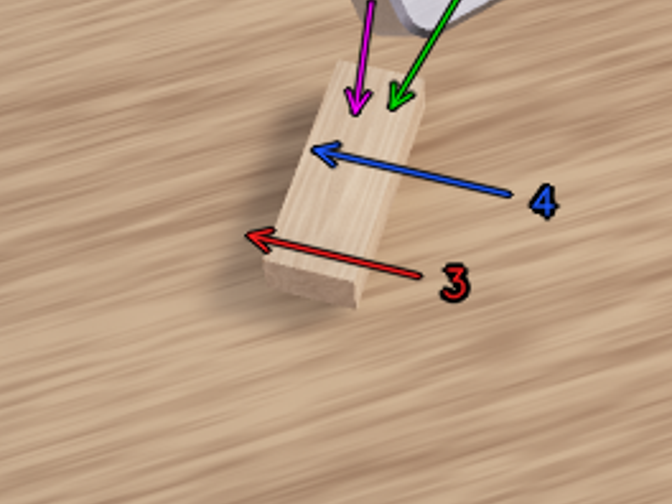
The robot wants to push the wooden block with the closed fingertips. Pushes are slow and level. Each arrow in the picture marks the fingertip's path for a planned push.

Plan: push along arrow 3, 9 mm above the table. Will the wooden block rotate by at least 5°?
Yes
